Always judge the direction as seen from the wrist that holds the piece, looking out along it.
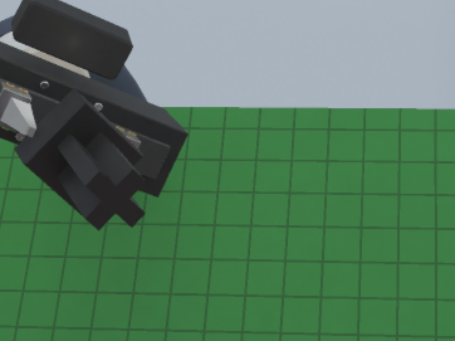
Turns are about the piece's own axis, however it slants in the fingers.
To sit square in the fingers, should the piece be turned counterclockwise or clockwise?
clockwise
